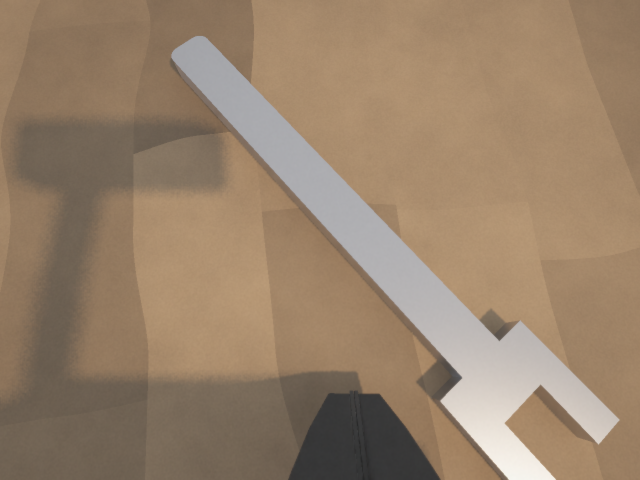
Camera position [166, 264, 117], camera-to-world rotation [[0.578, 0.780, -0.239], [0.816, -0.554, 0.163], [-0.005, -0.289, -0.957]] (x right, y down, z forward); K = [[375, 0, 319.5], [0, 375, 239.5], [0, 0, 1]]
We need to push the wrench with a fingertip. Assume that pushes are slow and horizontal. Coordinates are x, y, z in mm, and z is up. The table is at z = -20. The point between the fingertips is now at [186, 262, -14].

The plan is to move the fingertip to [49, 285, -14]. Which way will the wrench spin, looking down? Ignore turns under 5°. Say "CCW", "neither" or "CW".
neither

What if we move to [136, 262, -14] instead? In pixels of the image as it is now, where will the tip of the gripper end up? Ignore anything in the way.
[268, 285]
